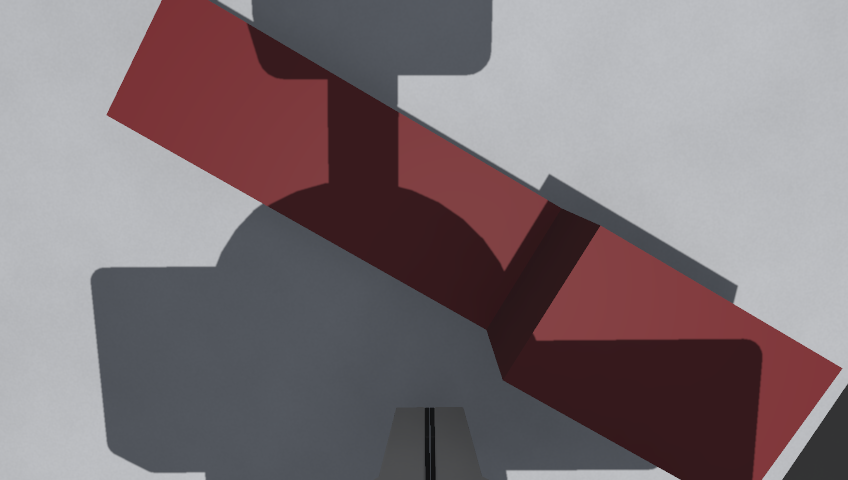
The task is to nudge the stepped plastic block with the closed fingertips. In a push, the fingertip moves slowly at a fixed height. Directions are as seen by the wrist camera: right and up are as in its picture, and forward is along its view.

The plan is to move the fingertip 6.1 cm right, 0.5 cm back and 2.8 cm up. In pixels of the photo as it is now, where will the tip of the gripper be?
[664, 347]

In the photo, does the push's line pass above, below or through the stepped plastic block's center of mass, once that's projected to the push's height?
Below it

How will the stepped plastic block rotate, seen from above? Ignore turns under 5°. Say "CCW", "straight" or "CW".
CCW
